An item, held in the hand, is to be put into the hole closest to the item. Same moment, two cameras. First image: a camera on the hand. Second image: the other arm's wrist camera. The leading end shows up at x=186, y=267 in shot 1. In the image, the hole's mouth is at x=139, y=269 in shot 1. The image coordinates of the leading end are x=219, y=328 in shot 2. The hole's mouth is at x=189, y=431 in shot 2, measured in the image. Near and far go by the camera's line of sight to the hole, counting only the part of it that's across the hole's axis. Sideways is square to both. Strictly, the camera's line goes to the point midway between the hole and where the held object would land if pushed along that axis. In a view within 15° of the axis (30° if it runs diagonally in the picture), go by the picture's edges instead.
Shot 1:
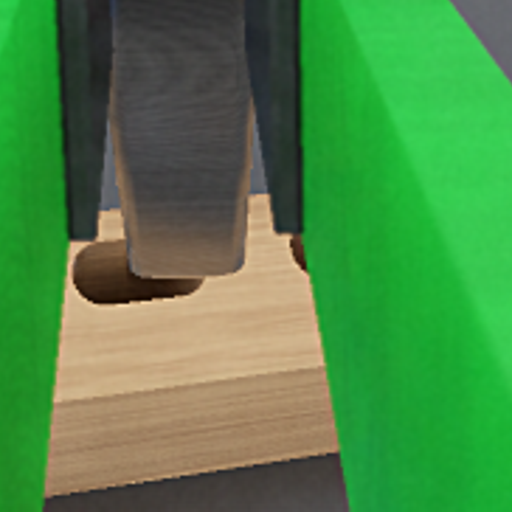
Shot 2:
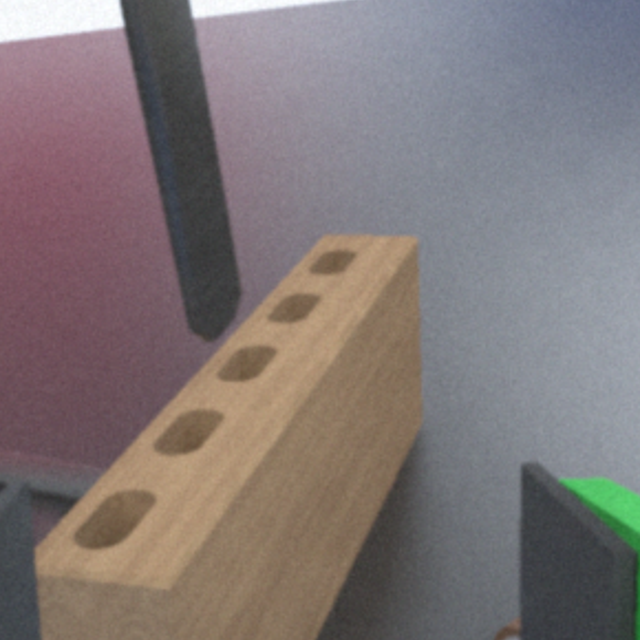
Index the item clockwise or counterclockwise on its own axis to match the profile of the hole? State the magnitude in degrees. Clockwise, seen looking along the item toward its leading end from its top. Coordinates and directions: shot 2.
Counterclockwise, 9°
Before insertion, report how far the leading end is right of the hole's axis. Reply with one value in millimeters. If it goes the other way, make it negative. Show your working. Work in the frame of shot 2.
Leading end at x=219, y=328, hole at x=189, y=431
Gap along the axis ≈ 21.1 mm
Pushed straight in, it lands at x=230, y=431
Its miss has a component of 40.9 px right
Scale that way ≈ 5.2 px/mm
Offset = 40.9 / 5.2 = 7.9 mm
Answer: 7.9
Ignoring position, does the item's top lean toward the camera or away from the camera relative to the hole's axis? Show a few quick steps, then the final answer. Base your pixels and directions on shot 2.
If it were straight, the item would be seen about 70° from end-on
It's seen about 58° from end-on
Its top leans 70 - 58 = 12° toward the camera, so its leading end points away from the camera
Answer: Toward
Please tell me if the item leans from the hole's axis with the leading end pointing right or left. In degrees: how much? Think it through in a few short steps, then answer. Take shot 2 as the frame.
Leading end at x=219, y=328
50 mm back along its center line: x=167, y=63
If it were straight, that would be at x=189, y=42
The difference has a component of 24.4 px left
At about 6.2 px/mm, that's 24.4 / 6.2 = 3.9 mm
Its top leans asin(3.9 / 50) = 4° that way, so its leading end points right
Answer: Right, 4°
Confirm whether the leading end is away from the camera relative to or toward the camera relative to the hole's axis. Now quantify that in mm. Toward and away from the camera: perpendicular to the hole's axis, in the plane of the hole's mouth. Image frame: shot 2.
Toward, 2.2 mm
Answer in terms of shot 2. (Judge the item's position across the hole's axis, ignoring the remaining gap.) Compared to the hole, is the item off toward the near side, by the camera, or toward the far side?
Toward the near side, 2.2 mm.
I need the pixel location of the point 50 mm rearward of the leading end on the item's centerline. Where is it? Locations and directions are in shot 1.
x=181, y=115
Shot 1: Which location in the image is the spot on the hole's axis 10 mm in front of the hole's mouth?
x=152, y=243
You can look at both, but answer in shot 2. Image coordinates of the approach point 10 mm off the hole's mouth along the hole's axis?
x=183, y=383
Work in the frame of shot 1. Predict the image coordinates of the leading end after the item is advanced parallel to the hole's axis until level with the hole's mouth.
x=157, y=321
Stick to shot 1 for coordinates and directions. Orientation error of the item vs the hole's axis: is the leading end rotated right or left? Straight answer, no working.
Right
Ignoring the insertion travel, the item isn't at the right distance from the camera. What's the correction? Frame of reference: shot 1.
Move it farther from the camera.
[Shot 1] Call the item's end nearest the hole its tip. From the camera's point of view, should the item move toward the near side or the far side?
Toward the far side.
